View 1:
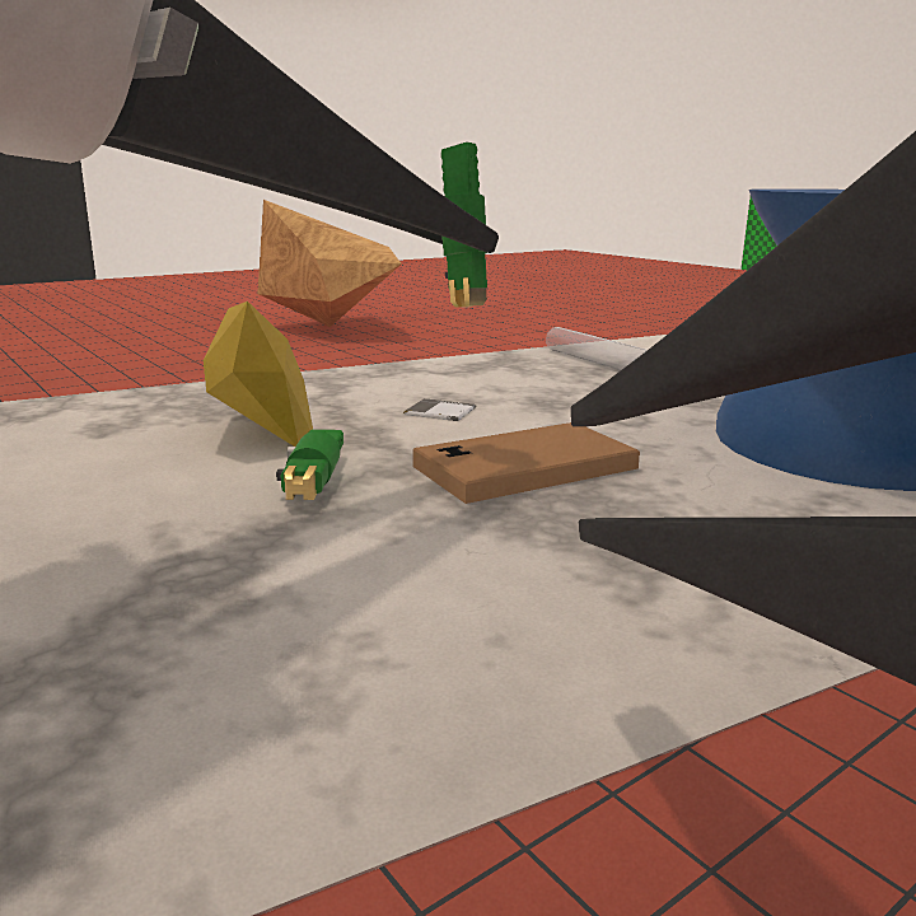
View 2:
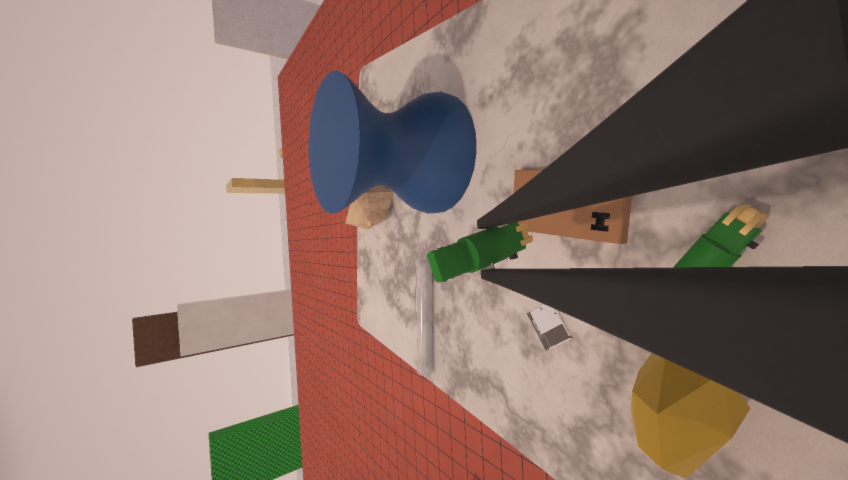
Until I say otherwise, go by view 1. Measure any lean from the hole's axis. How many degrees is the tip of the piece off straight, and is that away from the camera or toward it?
12°, toward the camera
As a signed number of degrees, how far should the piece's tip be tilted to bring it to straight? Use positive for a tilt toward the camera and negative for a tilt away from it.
-12°
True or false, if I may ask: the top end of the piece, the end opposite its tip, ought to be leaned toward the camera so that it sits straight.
True
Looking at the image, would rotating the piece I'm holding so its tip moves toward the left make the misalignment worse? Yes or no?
No
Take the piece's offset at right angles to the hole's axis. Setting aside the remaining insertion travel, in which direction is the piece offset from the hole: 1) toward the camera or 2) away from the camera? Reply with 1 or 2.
2
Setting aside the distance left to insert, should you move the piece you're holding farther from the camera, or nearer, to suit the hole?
Nearer
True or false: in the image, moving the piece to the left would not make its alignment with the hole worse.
True
